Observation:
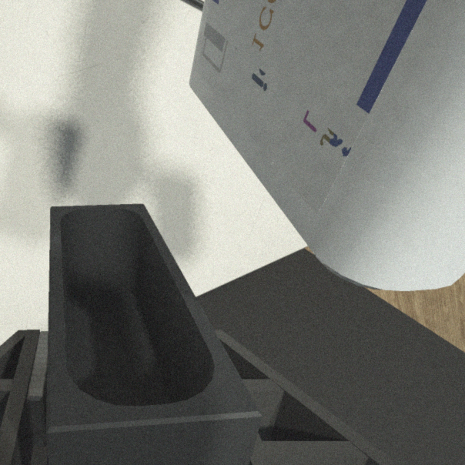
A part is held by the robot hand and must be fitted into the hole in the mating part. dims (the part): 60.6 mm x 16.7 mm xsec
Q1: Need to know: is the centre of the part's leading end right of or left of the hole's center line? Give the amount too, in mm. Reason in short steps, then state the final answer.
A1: Leading end at (283, 154), hole at (115, 269)
Gap along the axis ≈ 20.0 mm
Pushed straight in, it lands at (258, 267)
Its miss has a component of 142.2 px right
Scale that way ≈ 5.73 px/mm
Offset = 142.2 / 5.73 = 24.8 mm
So: 24.8 mm right
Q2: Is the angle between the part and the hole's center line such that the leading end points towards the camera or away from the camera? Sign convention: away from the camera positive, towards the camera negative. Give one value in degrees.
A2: 14
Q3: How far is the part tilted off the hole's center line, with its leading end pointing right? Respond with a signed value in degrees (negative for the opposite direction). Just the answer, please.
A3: -6
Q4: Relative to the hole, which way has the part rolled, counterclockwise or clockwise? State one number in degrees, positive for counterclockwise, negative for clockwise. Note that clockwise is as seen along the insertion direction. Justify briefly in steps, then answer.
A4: Across its leading end, its midline runs from (241, 155) to (324, 153)
Matched to the hole, that would run from (240, 154) to (324, 154)
So it's rolled about 2° counterclockwise
So: 2
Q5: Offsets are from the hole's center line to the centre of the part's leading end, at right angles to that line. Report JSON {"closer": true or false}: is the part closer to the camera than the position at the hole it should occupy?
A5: {"closer": false}
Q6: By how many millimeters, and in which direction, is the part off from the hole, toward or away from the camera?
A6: 7.1 mm away from the camera
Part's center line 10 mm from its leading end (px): (308, 89)
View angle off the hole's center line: 61 degrees
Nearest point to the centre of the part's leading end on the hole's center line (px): (118, 155)
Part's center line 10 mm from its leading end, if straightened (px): (298, 84)
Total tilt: 15 degrees
